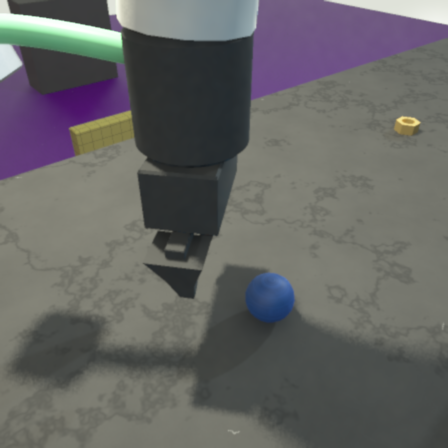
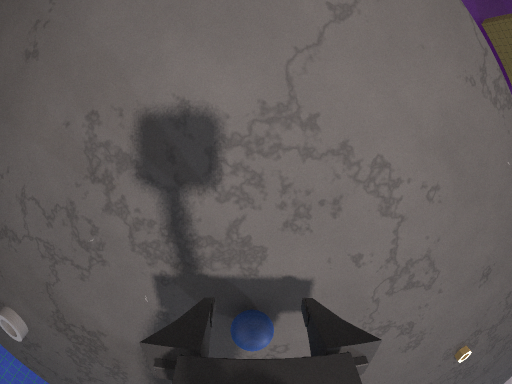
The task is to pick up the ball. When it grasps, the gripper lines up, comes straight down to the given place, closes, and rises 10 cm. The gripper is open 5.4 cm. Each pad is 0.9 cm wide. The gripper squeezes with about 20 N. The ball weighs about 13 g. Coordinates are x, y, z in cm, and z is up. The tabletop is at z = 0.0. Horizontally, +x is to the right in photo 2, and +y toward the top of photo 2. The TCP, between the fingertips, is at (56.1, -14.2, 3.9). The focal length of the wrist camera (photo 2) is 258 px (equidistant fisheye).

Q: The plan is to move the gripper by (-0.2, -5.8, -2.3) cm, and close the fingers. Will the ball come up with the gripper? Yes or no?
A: Yes

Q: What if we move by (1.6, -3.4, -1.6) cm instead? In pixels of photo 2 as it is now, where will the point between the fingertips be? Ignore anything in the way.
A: (279, 320)

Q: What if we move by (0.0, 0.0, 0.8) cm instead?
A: (259, 312)

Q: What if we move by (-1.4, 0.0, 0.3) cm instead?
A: (235, 307)

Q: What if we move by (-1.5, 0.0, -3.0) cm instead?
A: (235, 275)

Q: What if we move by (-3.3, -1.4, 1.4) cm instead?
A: (206, 334)

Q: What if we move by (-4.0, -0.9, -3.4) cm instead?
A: (203, 281)

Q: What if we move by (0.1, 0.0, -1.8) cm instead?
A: (258, 285)
